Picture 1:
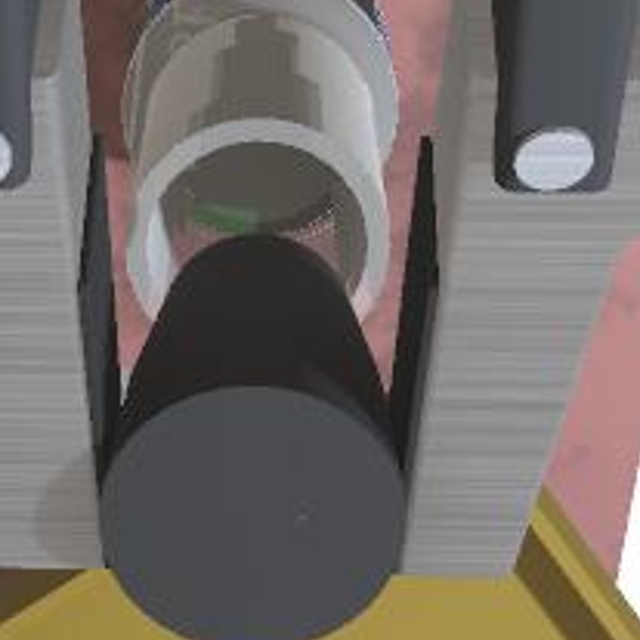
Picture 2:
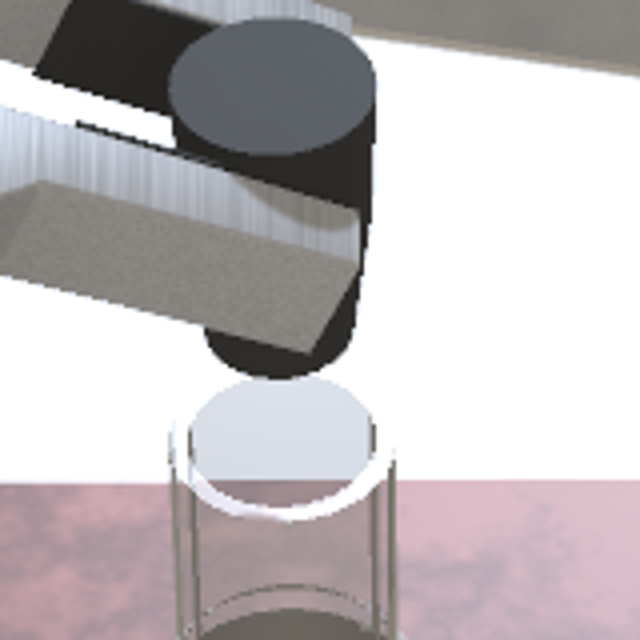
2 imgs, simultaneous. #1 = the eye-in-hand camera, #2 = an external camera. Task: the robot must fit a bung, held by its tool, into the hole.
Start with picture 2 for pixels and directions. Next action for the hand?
It's lined up and straight, so guide it straight in.
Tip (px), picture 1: [256, 323]
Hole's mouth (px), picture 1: [256, 249]
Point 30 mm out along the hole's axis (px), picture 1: [254, 375]
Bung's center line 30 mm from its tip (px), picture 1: [252, 476]
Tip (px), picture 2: [279, 326]
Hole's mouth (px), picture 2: [282, 439]
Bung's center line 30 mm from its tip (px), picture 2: [274, 136]
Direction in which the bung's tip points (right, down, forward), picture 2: [-0.01, 0.78, 0.62]
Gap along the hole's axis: 19 mm
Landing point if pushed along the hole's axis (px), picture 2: [282, 438]
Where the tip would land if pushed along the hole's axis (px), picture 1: [257, 249]
